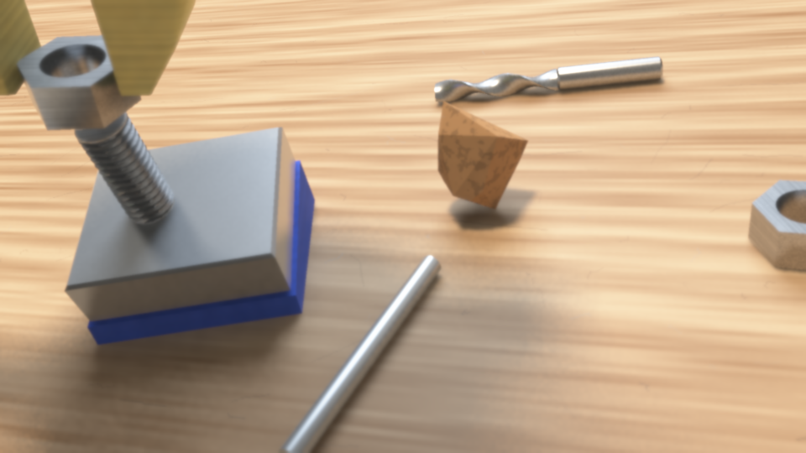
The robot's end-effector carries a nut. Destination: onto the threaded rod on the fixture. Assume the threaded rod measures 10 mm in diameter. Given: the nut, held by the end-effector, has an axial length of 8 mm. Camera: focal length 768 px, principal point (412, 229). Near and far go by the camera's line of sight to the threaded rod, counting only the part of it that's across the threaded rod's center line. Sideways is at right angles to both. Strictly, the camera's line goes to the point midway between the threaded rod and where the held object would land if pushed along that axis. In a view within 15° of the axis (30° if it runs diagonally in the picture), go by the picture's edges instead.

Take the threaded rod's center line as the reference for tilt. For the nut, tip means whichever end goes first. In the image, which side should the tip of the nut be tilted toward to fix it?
Right
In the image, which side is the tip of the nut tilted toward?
Left
